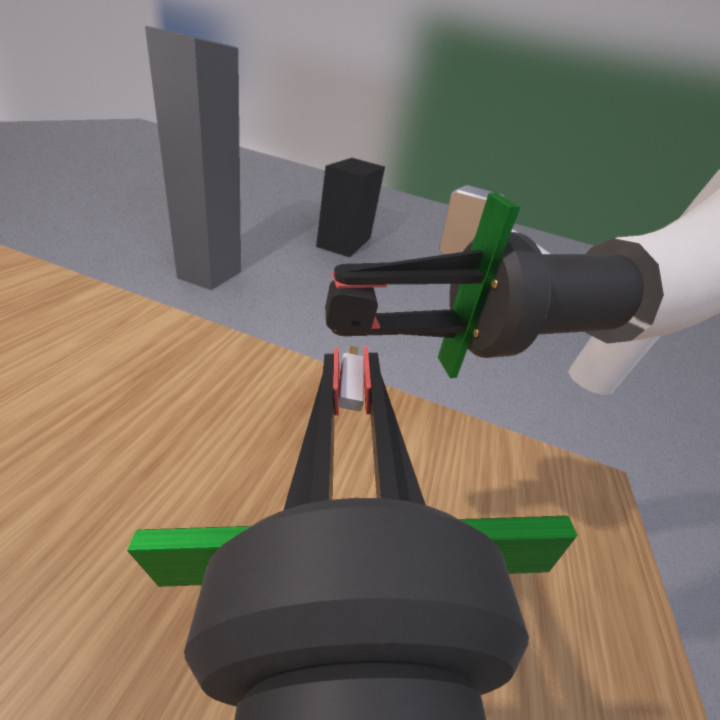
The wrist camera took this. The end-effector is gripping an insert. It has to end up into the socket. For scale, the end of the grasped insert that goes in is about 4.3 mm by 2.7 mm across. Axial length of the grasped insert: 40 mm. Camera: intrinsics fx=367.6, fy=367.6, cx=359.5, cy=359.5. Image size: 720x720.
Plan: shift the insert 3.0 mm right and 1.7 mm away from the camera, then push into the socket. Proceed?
No. Swing the insert's tail end 6° right and 3° away from the camera, pivoting on its tip. Then make that move, and slide it straight in.
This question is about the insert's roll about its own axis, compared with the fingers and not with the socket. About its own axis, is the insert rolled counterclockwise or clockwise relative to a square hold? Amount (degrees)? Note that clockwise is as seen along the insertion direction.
Hard to tell from this view: probably between 21° clockwise and 15° counterclockwise. I'd look again from closer, or from another side.
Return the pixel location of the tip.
(353, 348)
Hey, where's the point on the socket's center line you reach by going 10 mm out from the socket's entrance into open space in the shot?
(357, 334)
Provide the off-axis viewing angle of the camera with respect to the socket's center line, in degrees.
34°
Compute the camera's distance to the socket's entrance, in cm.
20.2 cm
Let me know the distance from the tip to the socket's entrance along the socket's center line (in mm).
23.6 mm
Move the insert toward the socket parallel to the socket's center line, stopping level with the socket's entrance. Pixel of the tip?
(349, 321)
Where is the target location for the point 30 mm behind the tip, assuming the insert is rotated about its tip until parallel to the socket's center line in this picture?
(359, 390)
